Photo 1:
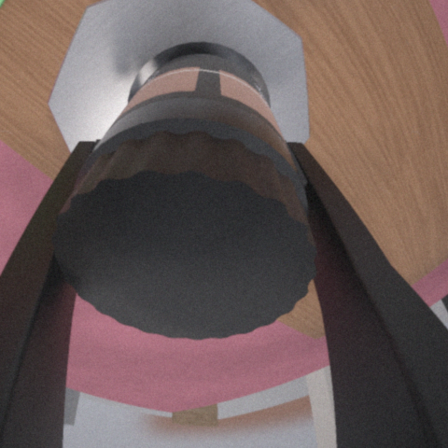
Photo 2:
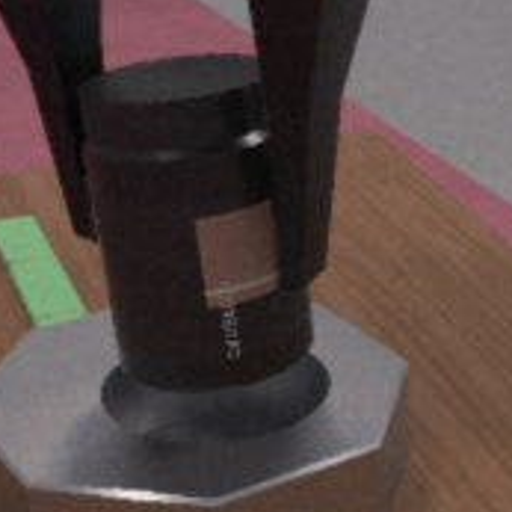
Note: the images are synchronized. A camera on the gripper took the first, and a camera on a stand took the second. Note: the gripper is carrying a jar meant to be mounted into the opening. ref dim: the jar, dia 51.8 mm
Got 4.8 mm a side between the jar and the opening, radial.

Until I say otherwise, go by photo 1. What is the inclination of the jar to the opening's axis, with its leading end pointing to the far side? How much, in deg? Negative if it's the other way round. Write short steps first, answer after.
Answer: Leading end at (201, 118)
50 mm back along its center line: (191, 197)
If it were straight, that would be at (213, 199)
The difference has a component of 3.7 px to the near side
At about 3.17 px/mm, that's 3.7 / 3.17 = 1.2 mm
Its back end leans asin(1.2 / 50) = 1° that way, so its leading end points to the far side
Answer: 1

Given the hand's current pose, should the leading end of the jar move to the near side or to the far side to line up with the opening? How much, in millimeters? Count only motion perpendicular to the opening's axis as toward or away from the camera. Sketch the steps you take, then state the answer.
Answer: Photo 1: leading end at (201, 118), opening at (199, 114)
Photo 2: leading end at (218, 353), opening at (216, 384)
Let g be the gap along the axis, d the offset away from photo 1's camera, and s the offset to the right in photo 1
s ≈ 0.5 mm
In photo 1 it looks 1.7 mm out along the axis: 0.38 g + 0.92 d = 1.7
In photo 2 it looks 8.2 mm out along the axis: 0.88 g - 0.43 d - 0.18 s = 8.2
Solving: g = 8.6 mm, d = -1.7 mm
Answer: 1.7 mm to the far side

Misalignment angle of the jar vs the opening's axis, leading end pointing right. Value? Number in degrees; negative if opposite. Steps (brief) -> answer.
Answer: Leading end at (201, 118)
50 mm back along its center line: (191, 197)
If it were straight, that would be at (213, 199)
The difference has a component of 20.8 px left
At about 4.06 px/mm, that's 20.8 / 4.06 = 5.1 mm
Its back end leans asin(5.1 / 50) = 6° that way, so its leading end points right
Answer: 6
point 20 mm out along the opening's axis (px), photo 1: (202, 135)
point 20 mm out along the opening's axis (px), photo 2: (212, 317)
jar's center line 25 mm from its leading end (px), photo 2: (205, 266)
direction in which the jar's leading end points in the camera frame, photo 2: [0.09, 0.93, 0.36]
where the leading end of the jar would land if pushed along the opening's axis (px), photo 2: (220, 382)
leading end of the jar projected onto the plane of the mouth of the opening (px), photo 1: (200, 110)

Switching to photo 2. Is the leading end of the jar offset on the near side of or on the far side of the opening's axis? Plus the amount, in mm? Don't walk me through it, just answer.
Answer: 1.4 mm to the far side
